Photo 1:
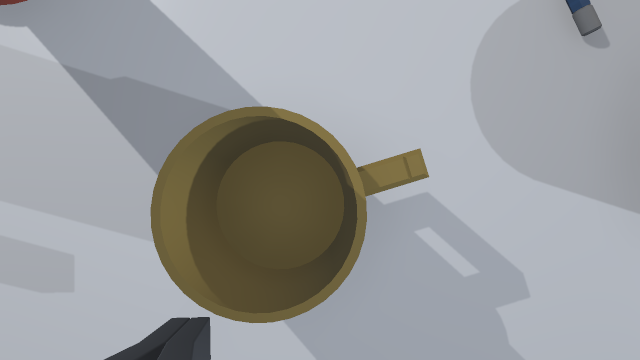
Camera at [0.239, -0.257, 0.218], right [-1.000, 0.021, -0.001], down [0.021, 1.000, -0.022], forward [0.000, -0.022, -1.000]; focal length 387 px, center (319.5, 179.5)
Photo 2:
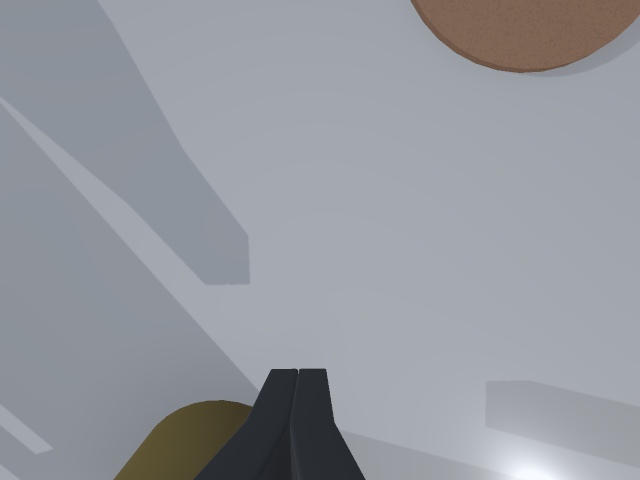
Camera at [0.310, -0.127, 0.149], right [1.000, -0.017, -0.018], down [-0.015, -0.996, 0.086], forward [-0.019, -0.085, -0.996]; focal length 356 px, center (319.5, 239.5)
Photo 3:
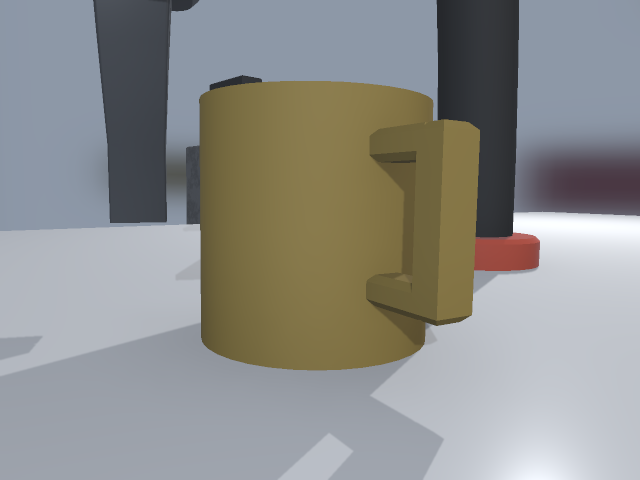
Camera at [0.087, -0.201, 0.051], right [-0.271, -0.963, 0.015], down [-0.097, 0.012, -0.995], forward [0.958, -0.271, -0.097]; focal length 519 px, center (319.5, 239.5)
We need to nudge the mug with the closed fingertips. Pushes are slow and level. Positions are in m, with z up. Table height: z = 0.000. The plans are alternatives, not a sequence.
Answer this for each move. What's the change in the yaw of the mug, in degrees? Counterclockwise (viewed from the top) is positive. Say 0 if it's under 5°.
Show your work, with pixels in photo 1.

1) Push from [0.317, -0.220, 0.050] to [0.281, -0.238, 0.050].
Center of mass: [286, 204]
Path: [141, 277] to [224, 234]
The line of the push goes through the center of mass.
That leaves almost no lever to turn it.
Answer: 0

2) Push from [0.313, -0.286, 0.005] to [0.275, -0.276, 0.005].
Center of mass: [286, 204]
Path: [184, 138] to [253, 154]
Looking along the push, its line passes 0.021 m left of the center of mass.
Pushing on the left turns it clockwise.
Answer: -21
